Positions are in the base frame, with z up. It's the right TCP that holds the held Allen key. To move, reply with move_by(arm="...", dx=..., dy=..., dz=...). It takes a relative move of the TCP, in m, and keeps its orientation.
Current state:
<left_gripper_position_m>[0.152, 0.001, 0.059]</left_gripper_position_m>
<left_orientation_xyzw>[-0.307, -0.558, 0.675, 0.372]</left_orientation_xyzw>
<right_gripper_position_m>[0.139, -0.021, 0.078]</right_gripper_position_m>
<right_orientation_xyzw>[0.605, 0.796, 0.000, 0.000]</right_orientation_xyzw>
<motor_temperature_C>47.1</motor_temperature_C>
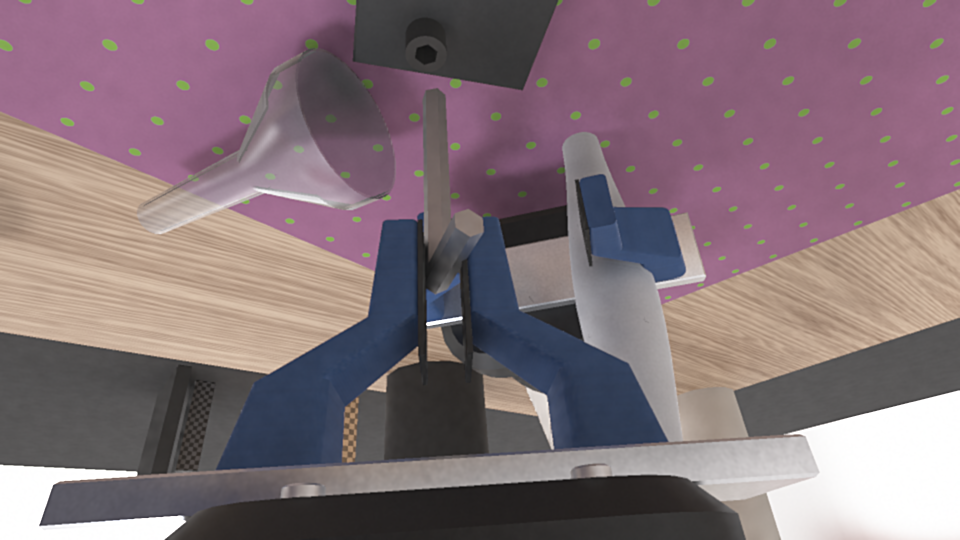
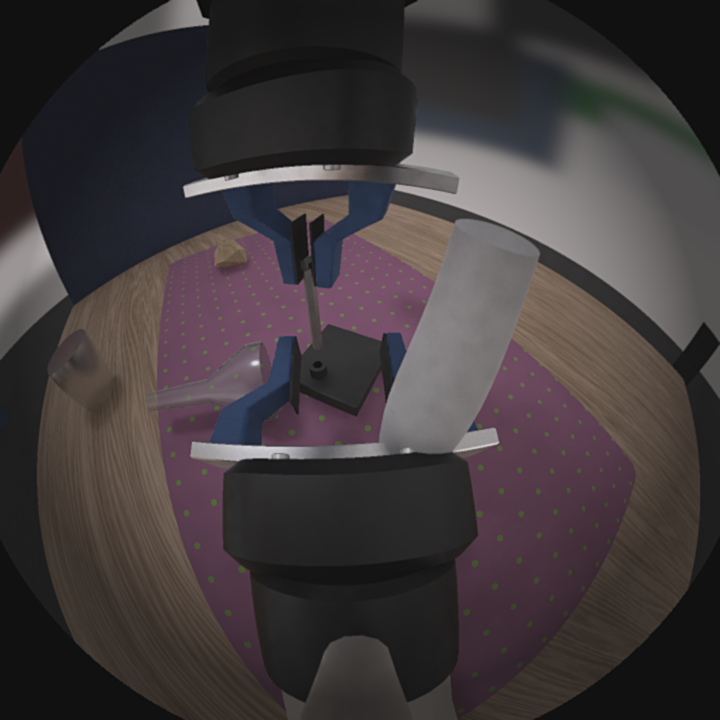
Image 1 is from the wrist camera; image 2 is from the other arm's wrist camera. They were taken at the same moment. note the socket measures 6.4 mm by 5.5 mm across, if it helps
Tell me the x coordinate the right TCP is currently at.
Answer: 0.139
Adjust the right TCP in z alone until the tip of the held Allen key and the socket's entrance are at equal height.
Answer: move_by(arm="right", dx=0.000, dy=0.000, dz=-0.016)
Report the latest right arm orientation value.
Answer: [0.605, 0.796, 0.000, 0.000]
